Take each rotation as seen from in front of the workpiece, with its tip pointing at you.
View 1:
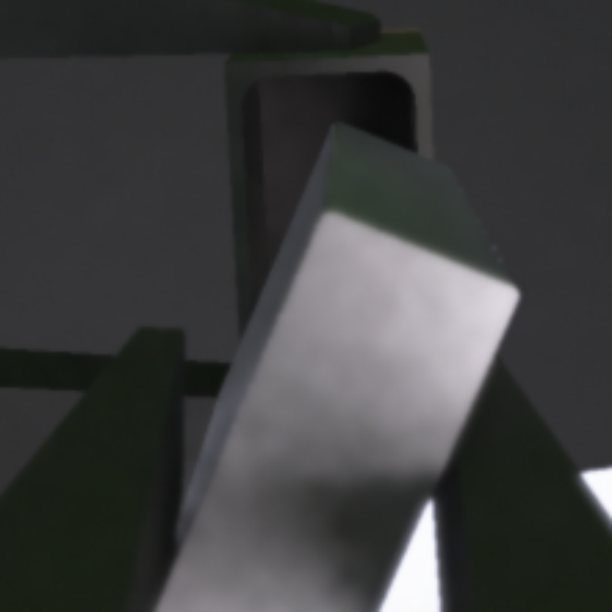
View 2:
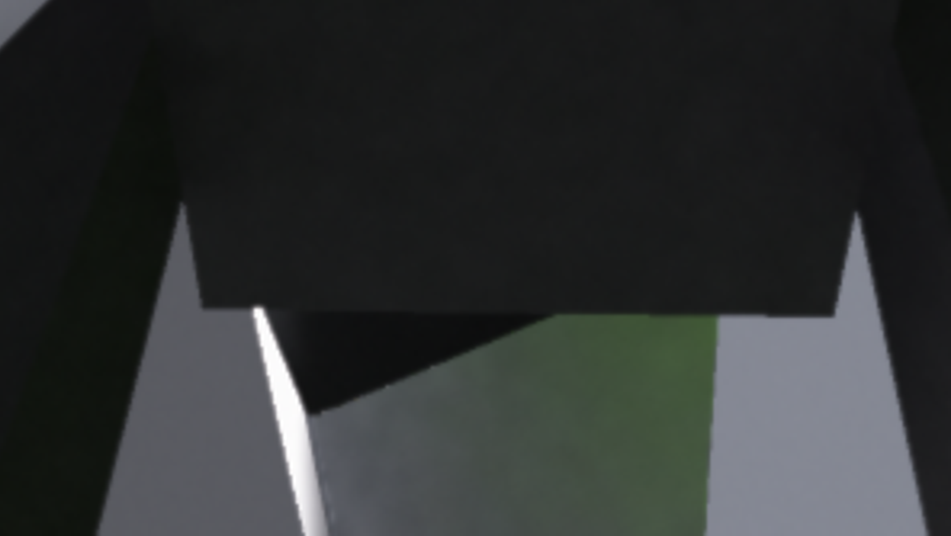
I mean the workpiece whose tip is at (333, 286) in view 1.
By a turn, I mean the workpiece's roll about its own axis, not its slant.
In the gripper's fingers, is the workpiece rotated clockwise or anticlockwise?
anticlockwise
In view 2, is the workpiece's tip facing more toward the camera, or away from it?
toward
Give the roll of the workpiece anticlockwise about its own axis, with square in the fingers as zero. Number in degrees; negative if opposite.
20.5
